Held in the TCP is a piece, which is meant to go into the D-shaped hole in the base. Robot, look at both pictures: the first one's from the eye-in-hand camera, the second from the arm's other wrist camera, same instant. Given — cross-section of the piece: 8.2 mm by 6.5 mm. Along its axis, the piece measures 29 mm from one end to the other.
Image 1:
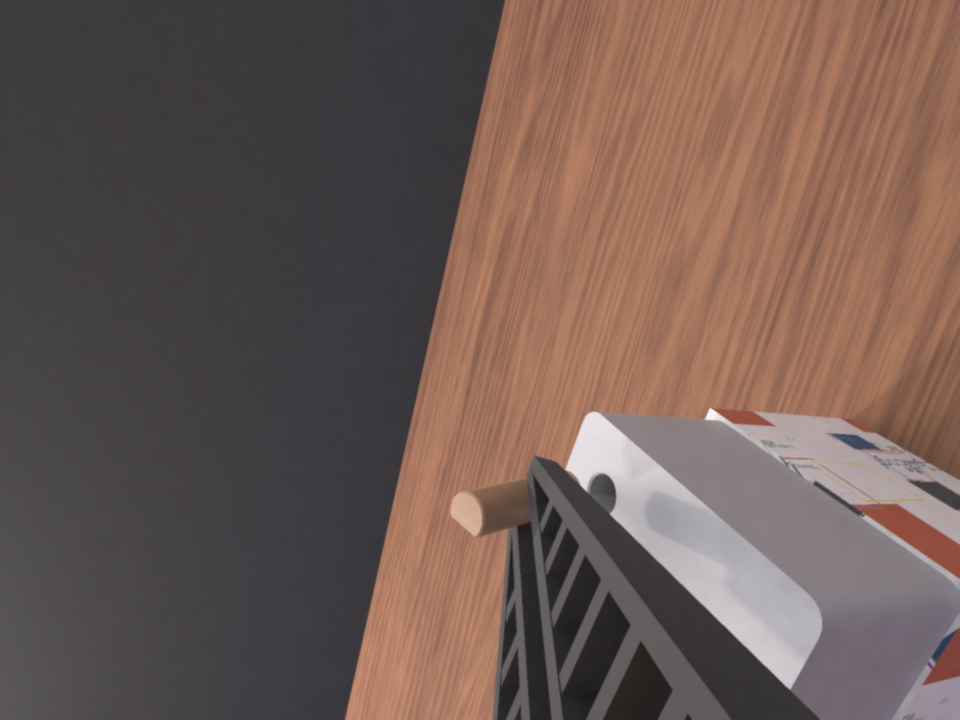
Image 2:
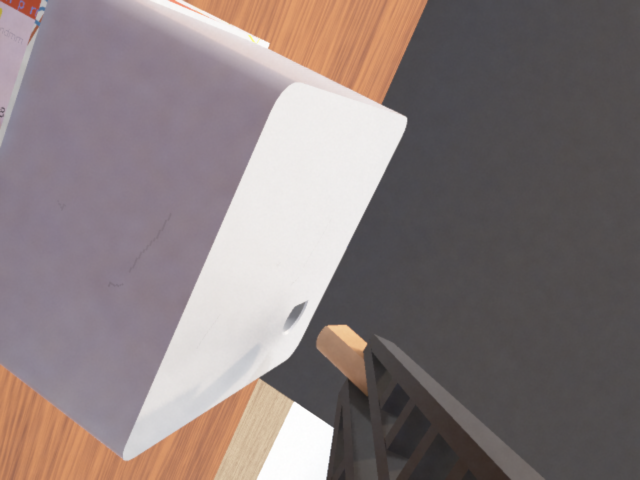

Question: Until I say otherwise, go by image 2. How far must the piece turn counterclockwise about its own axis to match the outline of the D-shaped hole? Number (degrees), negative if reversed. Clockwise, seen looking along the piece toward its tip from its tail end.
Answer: 0
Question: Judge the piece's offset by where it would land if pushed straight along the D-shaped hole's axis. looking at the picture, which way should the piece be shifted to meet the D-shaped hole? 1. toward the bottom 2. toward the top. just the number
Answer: 1
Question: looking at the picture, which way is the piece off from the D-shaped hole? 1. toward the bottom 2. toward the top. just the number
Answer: 2
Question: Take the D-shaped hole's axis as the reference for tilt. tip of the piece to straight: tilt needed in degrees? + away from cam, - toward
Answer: -17°
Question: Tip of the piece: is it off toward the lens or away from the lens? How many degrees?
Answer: Away from the lens, 17°
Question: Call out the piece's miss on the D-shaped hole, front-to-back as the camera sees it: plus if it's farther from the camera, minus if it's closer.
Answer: +1.6 mm
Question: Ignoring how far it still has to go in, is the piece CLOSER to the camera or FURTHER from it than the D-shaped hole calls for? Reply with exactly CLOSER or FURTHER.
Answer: FURTHER
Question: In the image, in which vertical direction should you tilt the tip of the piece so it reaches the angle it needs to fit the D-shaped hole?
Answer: Down
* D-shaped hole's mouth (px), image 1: (601, 494)
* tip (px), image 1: (565, 489)
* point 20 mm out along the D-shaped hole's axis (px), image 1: (519, 495)
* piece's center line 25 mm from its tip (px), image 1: (482, 511)
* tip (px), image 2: (330, 333)
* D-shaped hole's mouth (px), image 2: (295, 315)
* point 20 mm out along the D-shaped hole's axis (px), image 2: (378, 366)
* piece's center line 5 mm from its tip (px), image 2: (346, 348)
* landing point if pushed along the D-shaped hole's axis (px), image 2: (298, 313)
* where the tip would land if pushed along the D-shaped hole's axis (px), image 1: (596, 489)
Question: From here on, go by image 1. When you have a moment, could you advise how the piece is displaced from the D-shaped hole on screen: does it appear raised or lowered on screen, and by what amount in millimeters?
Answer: Raised, 1.0 mm
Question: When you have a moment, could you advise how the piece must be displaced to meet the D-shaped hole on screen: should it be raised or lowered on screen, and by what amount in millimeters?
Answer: Lowered, 1.0 mm
